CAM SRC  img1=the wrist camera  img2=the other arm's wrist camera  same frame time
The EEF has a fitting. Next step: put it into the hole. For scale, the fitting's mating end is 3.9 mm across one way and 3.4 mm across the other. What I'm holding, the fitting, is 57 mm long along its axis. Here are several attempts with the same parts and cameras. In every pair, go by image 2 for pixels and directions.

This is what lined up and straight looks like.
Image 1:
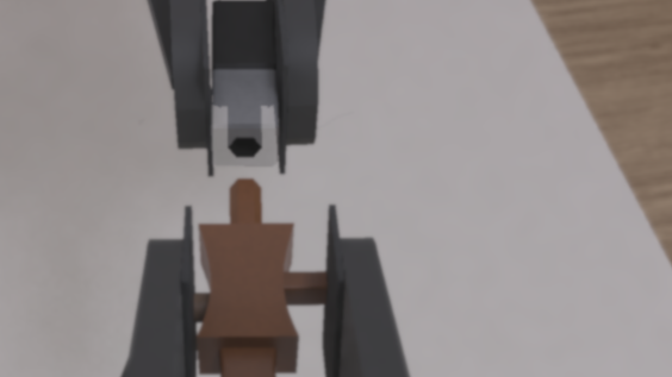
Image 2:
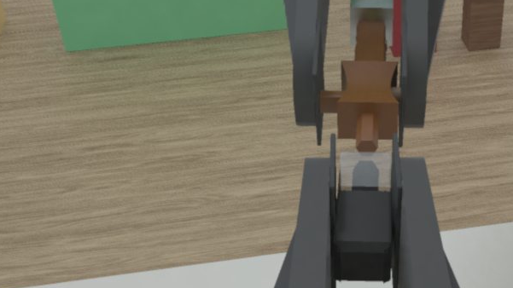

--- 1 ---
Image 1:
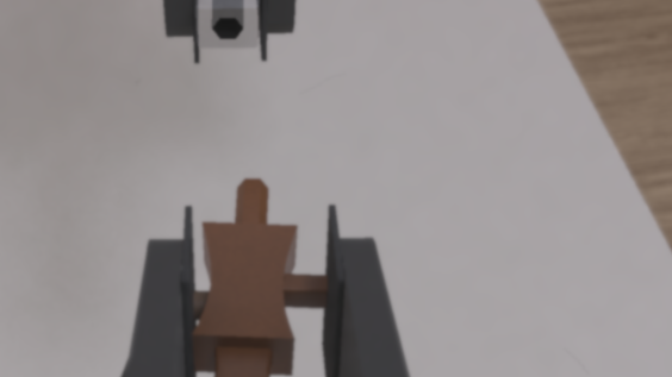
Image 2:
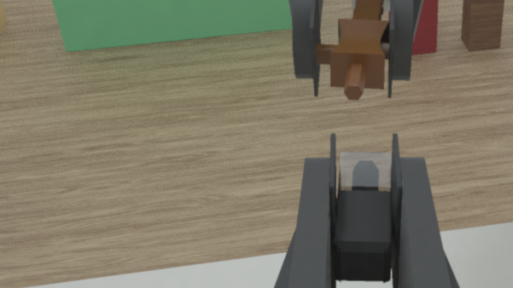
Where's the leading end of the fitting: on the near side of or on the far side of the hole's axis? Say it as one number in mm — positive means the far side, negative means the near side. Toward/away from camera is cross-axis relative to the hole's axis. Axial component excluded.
+1
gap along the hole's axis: 27 mm

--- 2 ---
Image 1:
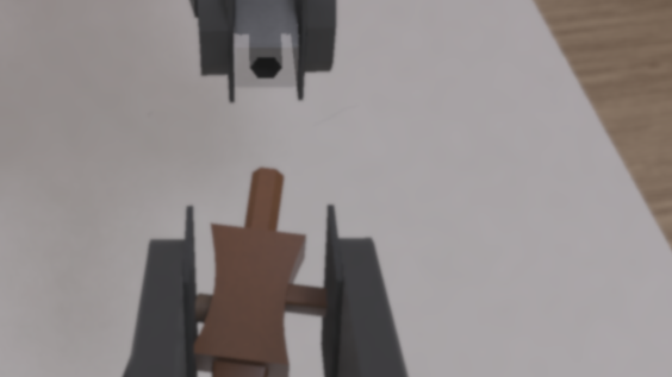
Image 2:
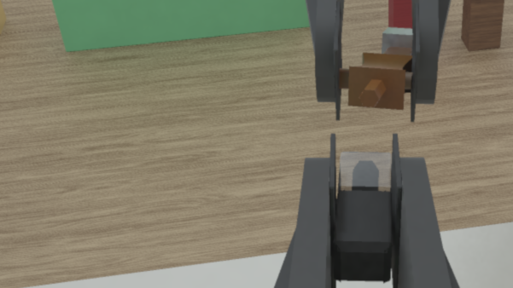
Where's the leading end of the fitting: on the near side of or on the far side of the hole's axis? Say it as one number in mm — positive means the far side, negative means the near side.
-2
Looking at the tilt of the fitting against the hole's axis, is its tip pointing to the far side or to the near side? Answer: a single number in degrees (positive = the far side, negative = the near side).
-17.3
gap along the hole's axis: 20 mm

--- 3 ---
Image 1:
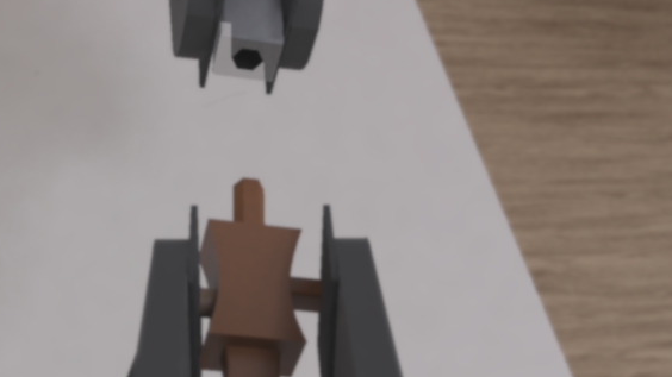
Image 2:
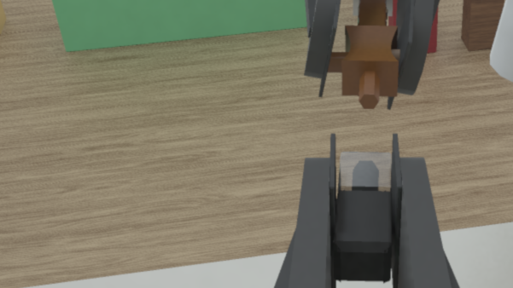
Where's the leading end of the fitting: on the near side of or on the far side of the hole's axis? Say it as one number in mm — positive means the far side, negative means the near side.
0
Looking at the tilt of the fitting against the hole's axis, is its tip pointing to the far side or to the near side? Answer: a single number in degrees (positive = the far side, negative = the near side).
-0.2
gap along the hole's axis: 22 mm

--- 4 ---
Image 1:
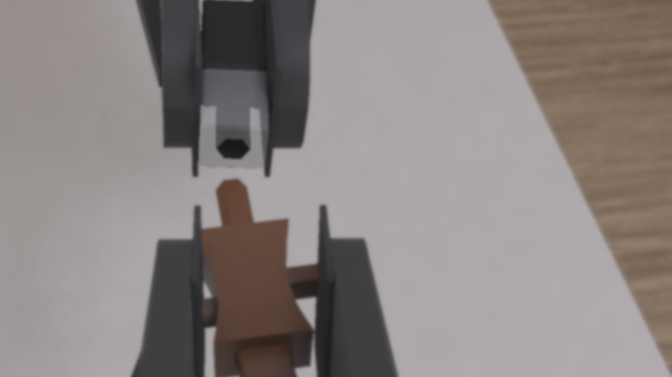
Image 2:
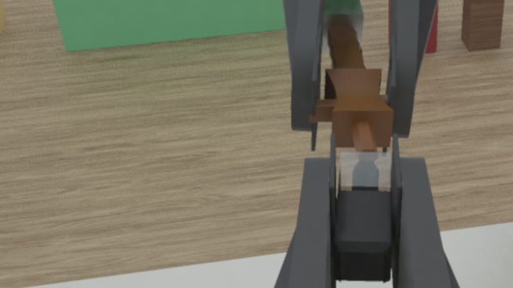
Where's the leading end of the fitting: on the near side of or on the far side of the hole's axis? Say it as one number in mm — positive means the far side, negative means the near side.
+1
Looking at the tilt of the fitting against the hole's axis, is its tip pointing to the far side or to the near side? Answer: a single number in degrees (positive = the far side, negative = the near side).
+0.1
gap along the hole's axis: 5 mm

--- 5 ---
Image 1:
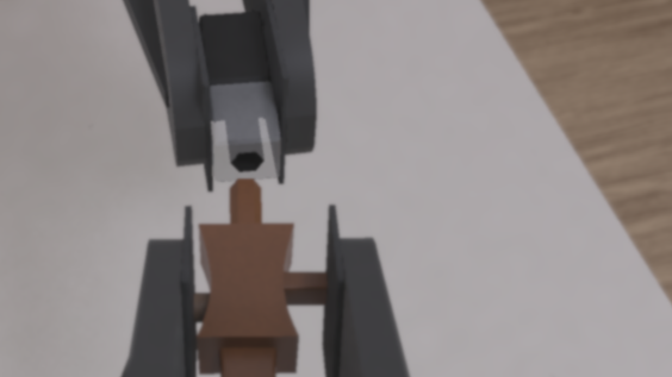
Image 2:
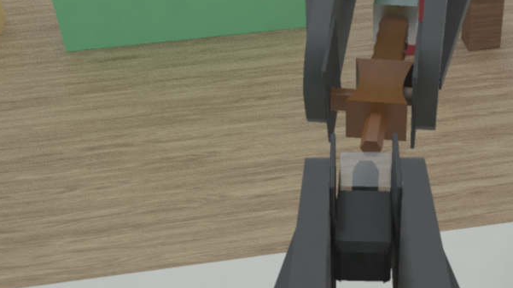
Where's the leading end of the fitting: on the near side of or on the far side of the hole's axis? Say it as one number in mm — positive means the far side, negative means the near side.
-1
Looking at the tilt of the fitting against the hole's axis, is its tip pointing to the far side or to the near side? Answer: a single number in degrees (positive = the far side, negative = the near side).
+0.7
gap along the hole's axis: 5 mm
